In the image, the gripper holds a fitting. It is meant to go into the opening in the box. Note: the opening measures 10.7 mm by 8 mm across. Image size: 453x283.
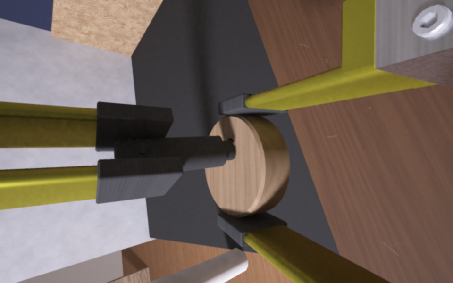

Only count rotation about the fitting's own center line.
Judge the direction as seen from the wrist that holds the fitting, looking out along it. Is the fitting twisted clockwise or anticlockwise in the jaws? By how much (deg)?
clockwise, 1.9°
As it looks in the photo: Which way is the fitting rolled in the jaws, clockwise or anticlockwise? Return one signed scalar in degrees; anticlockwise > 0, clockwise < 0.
-1.9
